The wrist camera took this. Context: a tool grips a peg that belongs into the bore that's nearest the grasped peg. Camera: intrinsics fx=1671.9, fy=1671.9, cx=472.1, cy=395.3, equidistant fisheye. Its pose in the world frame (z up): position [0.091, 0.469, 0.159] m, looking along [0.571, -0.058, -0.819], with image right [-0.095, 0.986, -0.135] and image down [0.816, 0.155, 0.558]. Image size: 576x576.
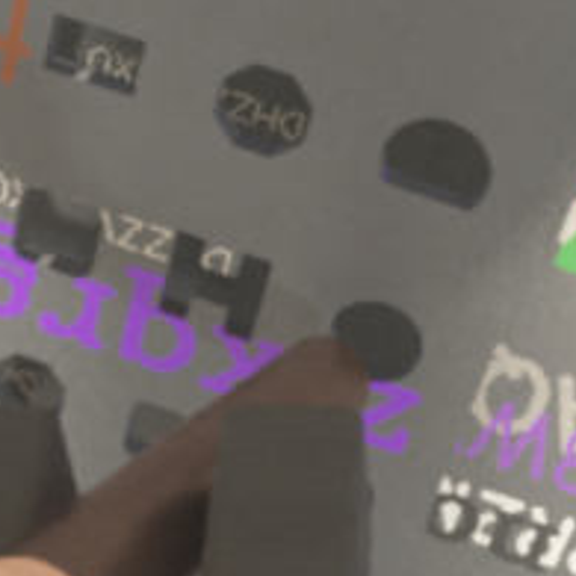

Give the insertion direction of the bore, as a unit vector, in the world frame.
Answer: [0.00, 0.00, -1.00]
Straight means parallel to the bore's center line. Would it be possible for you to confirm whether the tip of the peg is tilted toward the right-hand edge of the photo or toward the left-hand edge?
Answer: It is tilted toward the right-hand edge.
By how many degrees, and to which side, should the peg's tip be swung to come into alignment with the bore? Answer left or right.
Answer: 9 degrees, left
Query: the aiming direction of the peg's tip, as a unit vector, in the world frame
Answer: [0.36, 0.07, -0.93]
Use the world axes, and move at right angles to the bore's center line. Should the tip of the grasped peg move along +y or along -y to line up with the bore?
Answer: +y
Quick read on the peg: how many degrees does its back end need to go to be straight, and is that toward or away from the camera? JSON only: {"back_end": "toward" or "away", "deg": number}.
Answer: {"back_end": "away", "deg": 20}
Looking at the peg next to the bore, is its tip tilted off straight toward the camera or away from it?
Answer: Its tip is tilted off away from the camera.
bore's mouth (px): [375, 342]
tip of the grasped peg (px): [322, 383]
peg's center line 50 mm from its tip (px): [154, 526]
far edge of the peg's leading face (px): [303, 426]
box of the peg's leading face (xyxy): [274, 335, 369, 431]
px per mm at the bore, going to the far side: 7.9
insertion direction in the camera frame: [0.14, -0.56, 0.82]
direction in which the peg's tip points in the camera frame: [0.16, -0.21, 0.96]
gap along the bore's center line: 8.3 mm
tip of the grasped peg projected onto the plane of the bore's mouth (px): [338, 339]
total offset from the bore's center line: 3.9 mm
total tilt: 22°
